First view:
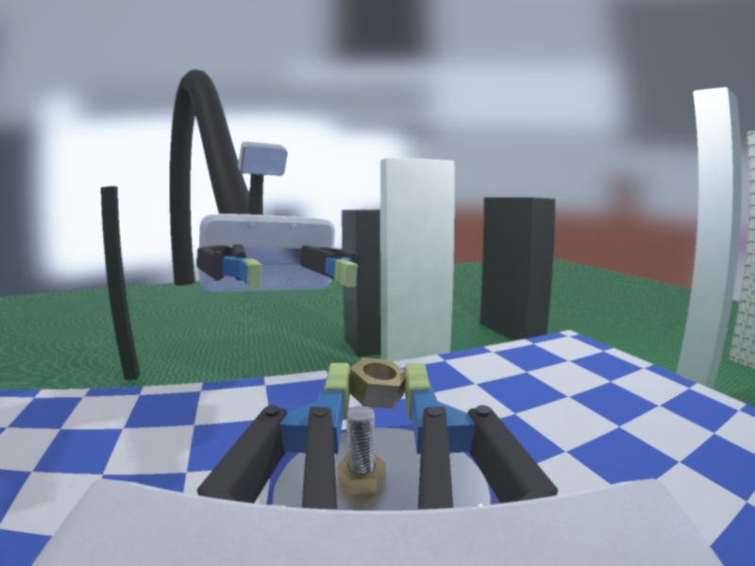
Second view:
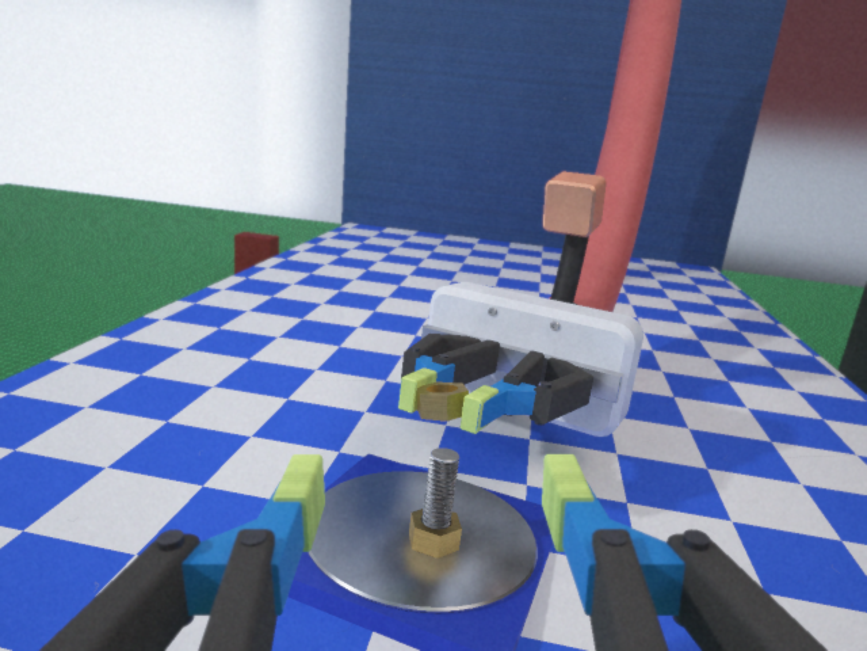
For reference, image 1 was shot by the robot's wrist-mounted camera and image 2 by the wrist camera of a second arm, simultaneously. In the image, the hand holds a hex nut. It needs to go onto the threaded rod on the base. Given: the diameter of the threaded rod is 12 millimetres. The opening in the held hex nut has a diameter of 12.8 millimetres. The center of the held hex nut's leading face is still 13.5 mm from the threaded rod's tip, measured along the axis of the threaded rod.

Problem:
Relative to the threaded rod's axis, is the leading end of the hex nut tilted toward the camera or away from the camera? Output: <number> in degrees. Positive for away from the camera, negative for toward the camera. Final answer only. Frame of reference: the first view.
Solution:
1
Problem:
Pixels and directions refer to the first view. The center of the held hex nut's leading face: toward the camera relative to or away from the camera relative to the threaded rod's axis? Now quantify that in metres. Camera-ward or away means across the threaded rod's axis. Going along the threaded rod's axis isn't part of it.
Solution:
toward, 0.007 m
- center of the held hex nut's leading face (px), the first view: (375, 393)
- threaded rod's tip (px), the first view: (360, 412)
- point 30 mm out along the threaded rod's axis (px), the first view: (358, 347)
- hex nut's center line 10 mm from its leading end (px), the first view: (379, 371)
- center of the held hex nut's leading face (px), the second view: (442, 413)
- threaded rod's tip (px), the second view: (445, 454)
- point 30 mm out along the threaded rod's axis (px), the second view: (454, 382)
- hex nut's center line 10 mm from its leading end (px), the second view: (442, 389)
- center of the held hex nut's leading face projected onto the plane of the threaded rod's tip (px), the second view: (438, 443)
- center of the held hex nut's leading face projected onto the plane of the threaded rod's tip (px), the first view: (375, 422)
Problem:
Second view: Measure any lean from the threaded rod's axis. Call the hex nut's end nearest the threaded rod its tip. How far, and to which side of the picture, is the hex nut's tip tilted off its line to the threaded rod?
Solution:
9° to the right
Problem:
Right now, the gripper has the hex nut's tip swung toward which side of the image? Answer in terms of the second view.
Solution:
Right
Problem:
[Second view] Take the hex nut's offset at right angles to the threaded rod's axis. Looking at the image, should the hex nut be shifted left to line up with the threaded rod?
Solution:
No
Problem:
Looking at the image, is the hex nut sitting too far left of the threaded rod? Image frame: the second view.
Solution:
Yes
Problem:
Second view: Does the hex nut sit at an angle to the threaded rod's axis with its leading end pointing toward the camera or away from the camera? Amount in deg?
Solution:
toward, 5°
